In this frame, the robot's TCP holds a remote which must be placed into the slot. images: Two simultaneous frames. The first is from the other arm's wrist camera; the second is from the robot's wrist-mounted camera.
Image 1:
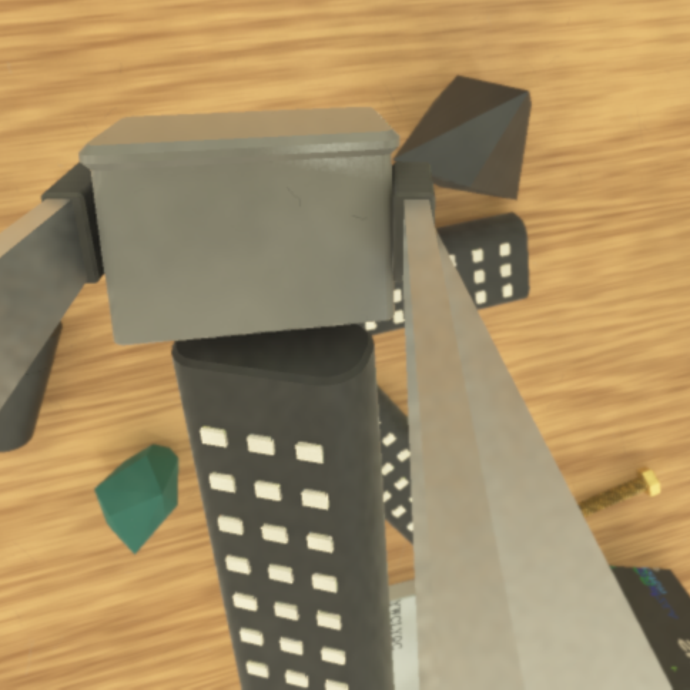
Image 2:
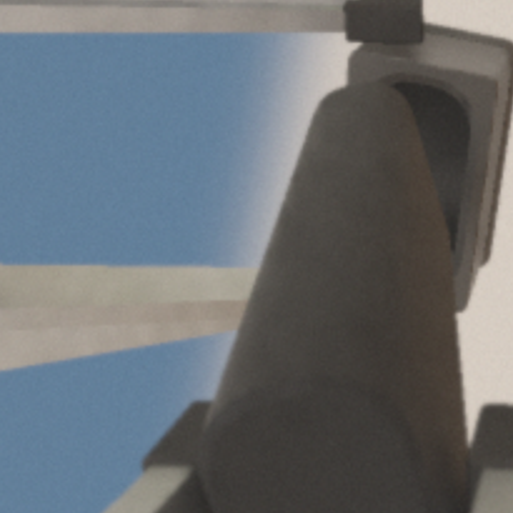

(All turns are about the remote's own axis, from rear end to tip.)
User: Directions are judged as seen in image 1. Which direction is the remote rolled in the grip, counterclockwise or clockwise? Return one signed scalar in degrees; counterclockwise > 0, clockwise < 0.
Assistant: -13

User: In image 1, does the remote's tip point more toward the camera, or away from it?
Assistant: Toward

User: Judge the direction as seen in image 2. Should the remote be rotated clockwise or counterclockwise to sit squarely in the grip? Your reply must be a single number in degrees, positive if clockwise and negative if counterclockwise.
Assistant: 13

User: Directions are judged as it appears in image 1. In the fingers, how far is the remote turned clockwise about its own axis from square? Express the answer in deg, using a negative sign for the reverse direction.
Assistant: 13

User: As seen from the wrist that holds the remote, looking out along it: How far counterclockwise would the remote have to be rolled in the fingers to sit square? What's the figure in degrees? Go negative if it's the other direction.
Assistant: -13
